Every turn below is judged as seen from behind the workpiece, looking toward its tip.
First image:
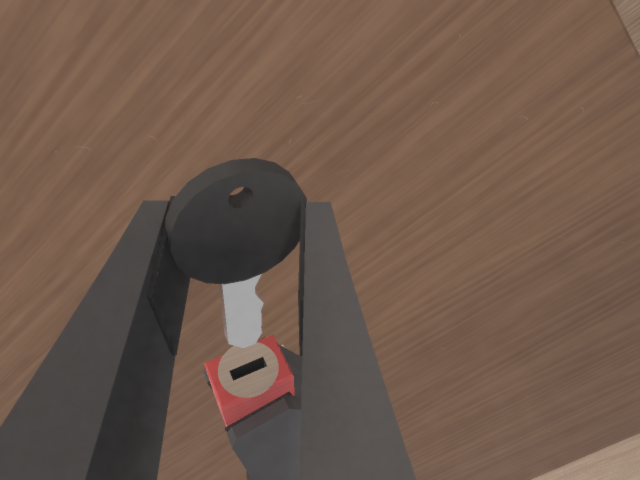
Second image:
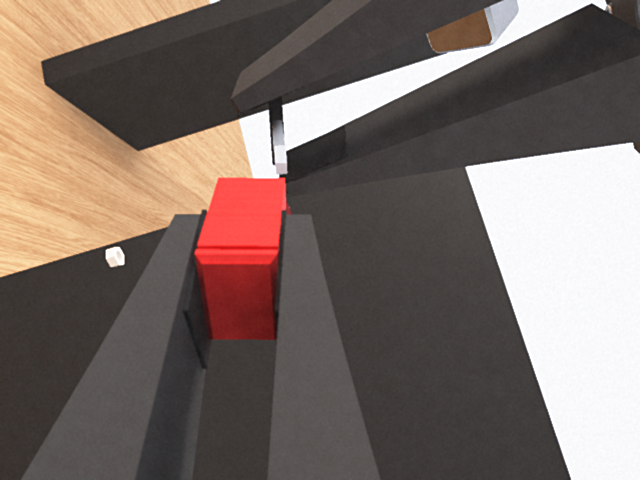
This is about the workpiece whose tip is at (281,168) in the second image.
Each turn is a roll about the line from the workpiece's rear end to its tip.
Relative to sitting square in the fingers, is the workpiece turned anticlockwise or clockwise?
anticlockwise
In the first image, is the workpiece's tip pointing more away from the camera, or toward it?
away
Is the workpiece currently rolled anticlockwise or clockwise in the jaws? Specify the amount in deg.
25 deg anticlockwise
